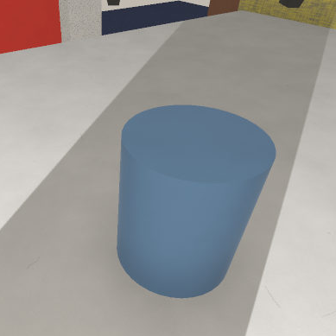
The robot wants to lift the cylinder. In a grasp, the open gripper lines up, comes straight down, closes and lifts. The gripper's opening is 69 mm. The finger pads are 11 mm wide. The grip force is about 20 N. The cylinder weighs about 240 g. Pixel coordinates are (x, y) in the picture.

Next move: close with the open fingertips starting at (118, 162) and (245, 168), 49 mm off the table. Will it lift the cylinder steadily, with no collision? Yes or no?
Yes
